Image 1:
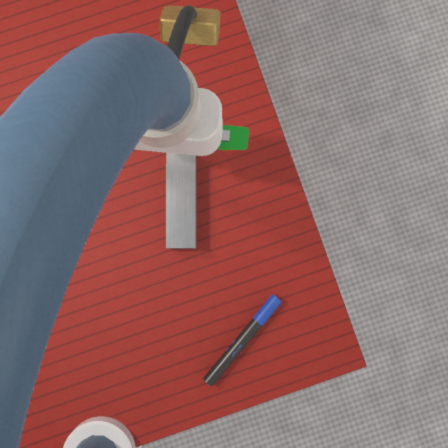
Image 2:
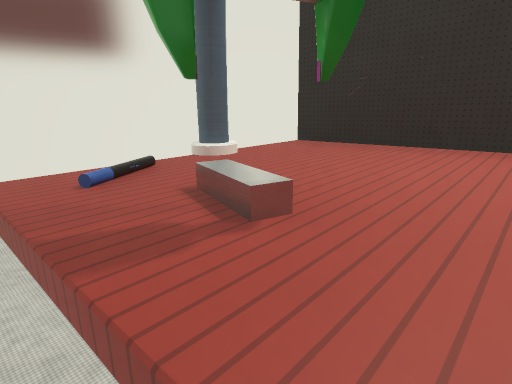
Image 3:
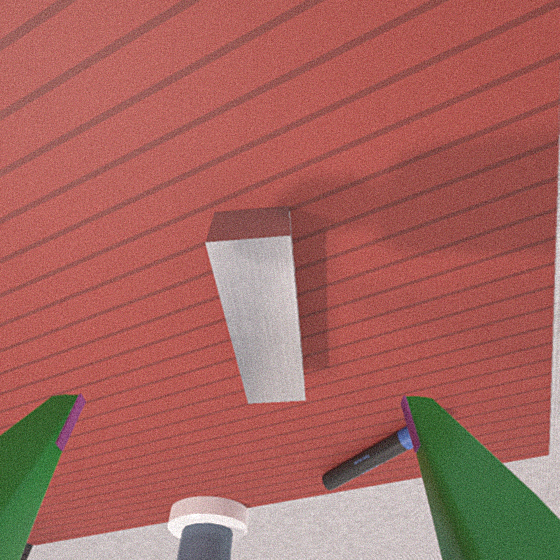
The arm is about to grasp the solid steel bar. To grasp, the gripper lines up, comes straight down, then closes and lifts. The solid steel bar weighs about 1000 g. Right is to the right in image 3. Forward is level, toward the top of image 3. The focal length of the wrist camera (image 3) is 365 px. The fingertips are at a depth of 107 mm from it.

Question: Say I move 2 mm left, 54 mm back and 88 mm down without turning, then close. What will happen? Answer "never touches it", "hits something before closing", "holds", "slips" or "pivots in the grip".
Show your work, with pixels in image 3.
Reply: Open fingertips: [176, 316] and [338, 317]
Their height above the table: 12 mm
Way in: clear.
The fingers overlap it by 15 mm from their tips.
Width at the pads: 37 mm
Once gripped, the pads press on it about 5° from head-on.
Weight: about 1000 g
Center of mass: [265, 318], 1 mm horizontally from the middle of where it's gripped
The pads can hold that.
Answer: holds

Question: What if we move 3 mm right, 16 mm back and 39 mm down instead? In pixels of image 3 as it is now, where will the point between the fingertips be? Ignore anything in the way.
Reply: [260, 336]

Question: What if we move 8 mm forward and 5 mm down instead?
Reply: [244, 369]

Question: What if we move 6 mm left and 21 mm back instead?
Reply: [229, 434]

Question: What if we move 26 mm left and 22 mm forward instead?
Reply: [134, 349]

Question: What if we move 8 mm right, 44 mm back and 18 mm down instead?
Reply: [272, 422]

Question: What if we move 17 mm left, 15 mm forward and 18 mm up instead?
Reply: [156, 431]

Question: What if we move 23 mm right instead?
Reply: [322, 398]

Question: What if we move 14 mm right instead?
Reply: [290, 398]
